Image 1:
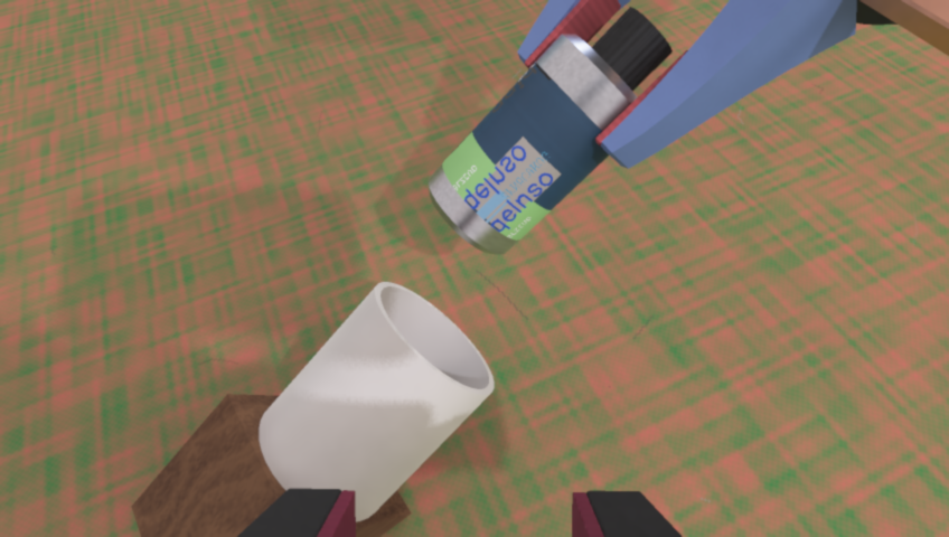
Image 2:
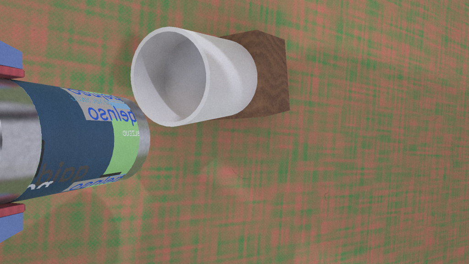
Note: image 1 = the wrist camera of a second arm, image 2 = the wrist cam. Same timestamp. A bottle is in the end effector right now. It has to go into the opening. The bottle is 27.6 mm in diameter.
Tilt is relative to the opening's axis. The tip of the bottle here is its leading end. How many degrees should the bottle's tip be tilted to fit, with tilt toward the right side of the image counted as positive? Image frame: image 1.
3°
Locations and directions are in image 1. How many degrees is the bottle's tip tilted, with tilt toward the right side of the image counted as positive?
-3°
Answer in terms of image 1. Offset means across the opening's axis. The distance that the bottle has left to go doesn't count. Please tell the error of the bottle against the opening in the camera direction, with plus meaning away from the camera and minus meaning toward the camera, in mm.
+14 mm
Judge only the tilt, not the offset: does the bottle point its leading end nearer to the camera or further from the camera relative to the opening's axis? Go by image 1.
Further
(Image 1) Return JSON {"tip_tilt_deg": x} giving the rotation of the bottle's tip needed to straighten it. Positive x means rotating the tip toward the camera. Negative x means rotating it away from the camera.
{"tip_tilt_deg": 10}
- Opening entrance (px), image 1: (436, 335)
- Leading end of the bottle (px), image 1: (463, 220)
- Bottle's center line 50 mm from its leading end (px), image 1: (610, 70)
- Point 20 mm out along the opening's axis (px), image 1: (492, 275)
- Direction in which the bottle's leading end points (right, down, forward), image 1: [-0.68, 0.65, 0.33]
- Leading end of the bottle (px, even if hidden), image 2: (118, 138)
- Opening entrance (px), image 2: (167, 77)
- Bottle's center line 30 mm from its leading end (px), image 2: (36, 140)
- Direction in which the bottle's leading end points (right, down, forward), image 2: [0.36, 0.01, 0.93]
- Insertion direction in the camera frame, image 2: [0.45, -0.13, 0.88]
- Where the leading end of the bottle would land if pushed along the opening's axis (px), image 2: (163, 129)
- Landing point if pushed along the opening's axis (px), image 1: (405, 285)
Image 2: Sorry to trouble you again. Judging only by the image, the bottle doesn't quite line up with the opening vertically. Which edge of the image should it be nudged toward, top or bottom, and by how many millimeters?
Top, 20 mm
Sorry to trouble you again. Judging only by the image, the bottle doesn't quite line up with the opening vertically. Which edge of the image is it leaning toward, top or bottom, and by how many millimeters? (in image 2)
Bottom, 20 mm
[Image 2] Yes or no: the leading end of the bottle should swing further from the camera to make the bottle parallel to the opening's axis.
No
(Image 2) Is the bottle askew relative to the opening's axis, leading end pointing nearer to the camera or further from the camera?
Further
